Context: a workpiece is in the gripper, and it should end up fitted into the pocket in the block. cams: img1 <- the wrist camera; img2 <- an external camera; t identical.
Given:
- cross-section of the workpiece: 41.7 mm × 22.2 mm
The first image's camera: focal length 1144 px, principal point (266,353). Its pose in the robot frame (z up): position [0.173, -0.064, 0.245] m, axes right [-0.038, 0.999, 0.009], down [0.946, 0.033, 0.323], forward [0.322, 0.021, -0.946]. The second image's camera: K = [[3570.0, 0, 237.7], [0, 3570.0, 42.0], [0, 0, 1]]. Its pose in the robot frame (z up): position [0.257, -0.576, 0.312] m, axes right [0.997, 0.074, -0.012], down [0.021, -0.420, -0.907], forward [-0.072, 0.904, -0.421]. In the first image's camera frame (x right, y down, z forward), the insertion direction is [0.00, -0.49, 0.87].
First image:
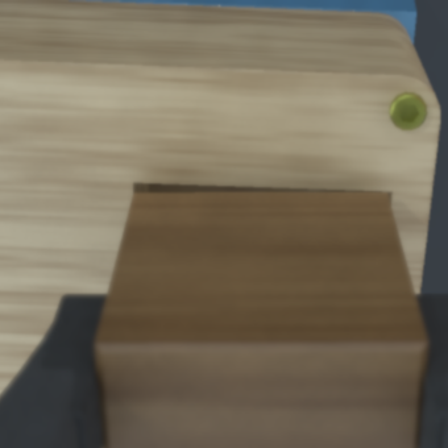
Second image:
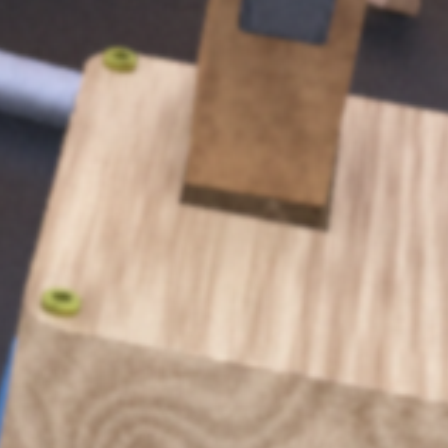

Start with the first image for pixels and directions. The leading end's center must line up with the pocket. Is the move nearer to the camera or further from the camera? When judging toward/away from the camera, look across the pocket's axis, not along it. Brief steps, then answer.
The first image: leading end at (260,252), pocket at (260,252)
The second image: leading end at (257,138), pocket at (263,156)
Let g be the gap along the axis, d the offset away from the first image's camera, and s the offset to the right in the first image
s ≈ 0.0 mm
In the first image it looks -0.1 mm out along the axis: 0.41 g + 0.91 d = -0.1
In the second image it looks 2.6 mm out along the axis: 0.89 g + 0.02 d + 0.45 s = 2.6
Solving: g = 3.0 mm, d = -1.4 mm
=> Further
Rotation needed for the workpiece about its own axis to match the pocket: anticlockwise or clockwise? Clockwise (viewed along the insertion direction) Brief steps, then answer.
Across its leading end, its midline runs from (142,252) to (378,251)
Matched to the pocket, that would run from (142,248) to (377,256)
So it's rolled about 2° anticlockwise
=> Clockwise
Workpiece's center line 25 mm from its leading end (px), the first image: (261,320)
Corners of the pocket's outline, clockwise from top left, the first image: (132,182), (392,191), (380,318), (135,310)
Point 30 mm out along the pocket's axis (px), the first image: (259,335)
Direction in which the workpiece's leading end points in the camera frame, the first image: [-0.01, -0.49, 0.87]
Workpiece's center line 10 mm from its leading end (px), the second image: (268,83)
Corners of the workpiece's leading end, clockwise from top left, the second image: (201,74), (321,95), (318,206), (189,184)
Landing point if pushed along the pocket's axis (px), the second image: (254,154)
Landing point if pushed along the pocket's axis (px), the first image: (260,245)
